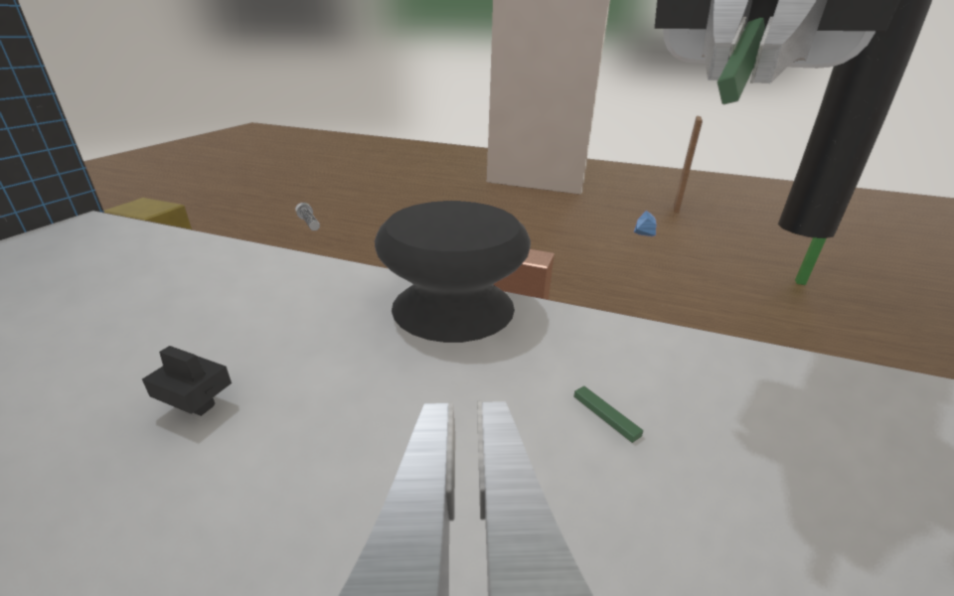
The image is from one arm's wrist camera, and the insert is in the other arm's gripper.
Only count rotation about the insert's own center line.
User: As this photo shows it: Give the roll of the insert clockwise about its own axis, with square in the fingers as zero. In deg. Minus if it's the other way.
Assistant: -21.8

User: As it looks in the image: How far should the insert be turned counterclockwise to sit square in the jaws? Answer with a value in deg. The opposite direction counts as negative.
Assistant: -21.8

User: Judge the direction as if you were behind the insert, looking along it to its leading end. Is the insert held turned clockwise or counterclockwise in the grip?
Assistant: Clockwise

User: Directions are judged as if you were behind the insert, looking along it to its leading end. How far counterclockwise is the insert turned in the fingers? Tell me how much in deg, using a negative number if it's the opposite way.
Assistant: -21.8
